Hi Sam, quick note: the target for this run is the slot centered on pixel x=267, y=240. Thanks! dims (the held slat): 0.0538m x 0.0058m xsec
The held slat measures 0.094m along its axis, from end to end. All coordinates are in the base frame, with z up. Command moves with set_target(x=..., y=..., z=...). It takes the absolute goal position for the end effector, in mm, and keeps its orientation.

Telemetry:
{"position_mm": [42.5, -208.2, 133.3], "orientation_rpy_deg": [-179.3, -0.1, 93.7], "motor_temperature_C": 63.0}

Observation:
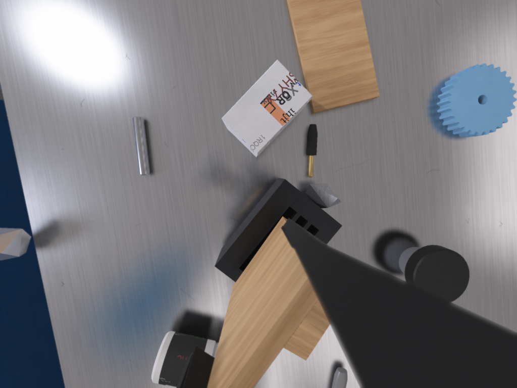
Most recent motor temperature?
63.0 C

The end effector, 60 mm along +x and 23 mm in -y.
set_target(x=102.5, y=-231.2, z=133.3)
